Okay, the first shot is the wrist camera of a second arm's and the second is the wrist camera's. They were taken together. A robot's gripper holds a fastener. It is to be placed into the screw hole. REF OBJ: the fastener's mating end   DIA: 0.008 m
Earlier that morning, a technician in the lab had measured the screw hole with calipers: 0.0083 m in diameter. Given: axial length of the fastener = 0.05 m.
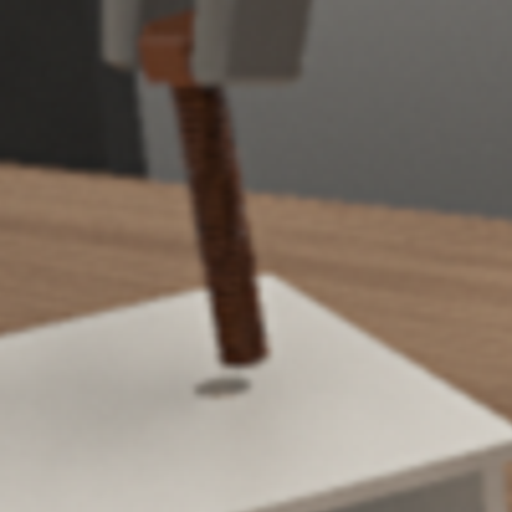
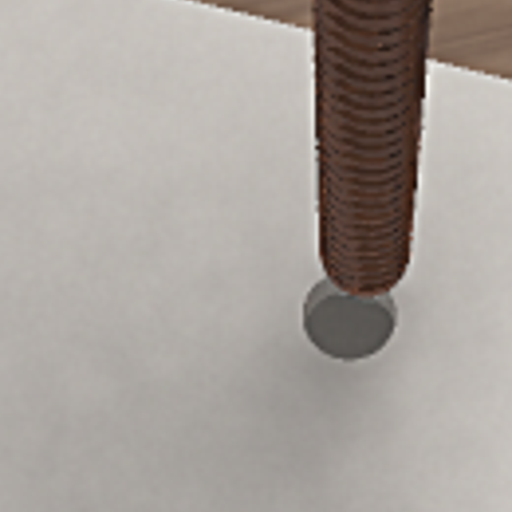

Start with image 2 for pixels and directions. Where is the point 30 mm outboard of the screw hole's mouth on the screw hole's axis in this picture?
[340, 47]
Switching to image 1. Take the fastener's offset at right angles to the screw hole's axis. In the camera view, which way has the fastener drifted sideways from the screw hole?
To the right
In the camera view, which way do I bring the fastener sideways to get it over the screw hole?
To the left
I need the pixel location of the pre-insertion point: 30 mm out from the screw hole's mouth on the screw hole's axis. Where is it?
[199, 184]
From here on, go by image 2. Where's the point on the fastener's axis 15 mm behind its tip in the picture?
[368, 142]
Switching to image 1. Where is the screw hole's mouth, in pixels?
[222, 387]
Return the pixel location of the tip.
[244, 358]
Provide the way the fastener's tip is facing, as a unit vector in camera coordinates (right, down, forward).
[0.16, 0.92, 0.36]
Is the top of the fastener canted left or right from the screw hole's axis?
Left
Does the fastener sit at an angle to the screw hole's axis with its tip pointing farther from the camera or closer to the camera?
Farther
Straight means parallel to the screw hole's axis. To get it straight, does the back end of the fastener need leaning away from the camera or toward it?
Away from the camera
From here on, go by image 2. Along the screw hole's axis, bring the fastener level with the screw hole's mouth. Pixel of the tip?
[365, 280]
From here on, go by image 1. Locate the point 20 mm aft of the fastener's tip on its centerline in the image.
[222, 228]
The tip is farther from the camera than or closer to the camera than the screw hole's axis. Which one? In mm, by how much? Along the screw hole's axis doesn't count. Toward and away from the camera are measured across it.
0.7 mm farther
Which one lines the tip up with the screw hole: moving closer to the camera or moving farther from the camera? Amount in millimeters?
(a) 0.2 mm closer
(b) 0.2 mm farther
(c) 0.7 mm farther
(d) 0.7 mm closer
d
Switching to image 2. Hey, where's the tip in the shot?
[365, 254]
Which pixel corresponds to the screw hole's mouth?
[349, 315]
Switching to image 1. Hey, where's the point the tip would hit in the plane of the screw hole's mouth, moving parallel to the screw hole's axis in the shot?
[247, 382]
